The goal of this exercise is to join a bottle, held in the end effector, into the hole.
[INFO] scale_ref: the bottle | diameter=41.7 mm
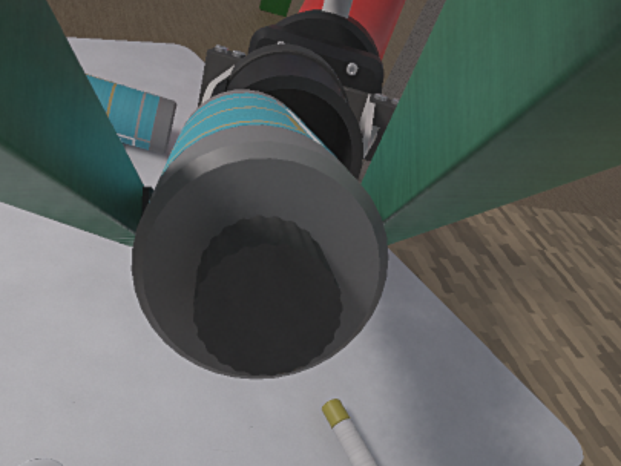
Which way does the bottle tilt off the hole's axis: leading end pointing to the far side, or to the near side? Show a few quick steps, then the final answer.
Leading end at (243,160)
50 mm back along its center line: (250,205)
If it were straight, that would be at (235,228)
The difference has a component of 22.8 px to the near side
At about 3.98 px/mm, that's 22.8 / 3.98 = 5.7 mm
Its rear end leans asin(5.7 / 50) = 7° that way, so its leading end points to the far side
Answer: Far side
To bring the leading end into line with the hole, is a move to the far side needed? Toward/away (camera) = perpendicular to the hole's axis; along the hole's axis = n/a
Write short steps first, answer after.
Leading end at (243,160), hole at (285,159)
Gap along the axis ≈ 9.2 mm
Pushed straight in, it lands at (244,151)
Its miss has a component of 7.3 px to the near side
Scale that way ≈ 3.0 px/mm
Offset = 7.3 / 3.0 = 2.4 mm
Answer: Yes
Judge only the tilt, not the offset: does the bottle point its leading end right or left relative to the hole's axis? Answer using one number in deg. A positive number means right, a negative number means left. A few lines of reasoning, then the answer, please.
Leading end at (243,160)
50 mm back along its center line: (250,205)
If it were straight, that would be at (235,228)
The difference has a component of 15.6 px right
At about 4.3 px/mm, that's 15.6 / 4.3 = 3.6 mm
Its rear end leans asin(3.6 / 50) = 4° that way, so its leading end points left
Answer: -4
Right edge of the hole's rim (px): (351,159)
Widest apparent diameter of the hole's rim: 133 px
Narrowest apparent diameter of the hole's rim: 130 px
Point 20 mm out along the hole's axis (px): (287,180)
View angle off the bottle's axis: 12°
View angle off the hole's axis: 18°
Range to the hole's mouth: 17.9 cm
